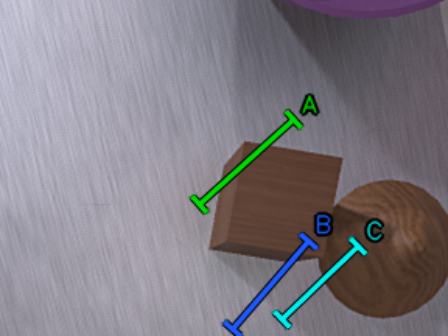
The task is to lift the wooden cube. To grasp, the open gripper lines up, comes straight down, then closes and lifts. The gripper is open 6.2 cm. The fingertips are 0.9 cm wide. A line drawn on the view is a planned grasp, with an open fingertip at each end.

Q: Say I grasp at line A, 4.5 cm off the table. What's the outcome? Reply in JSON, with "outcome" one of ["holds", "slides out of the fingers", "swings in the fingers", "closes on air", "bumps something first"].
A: {"outcome": "slides out of the fingers"}
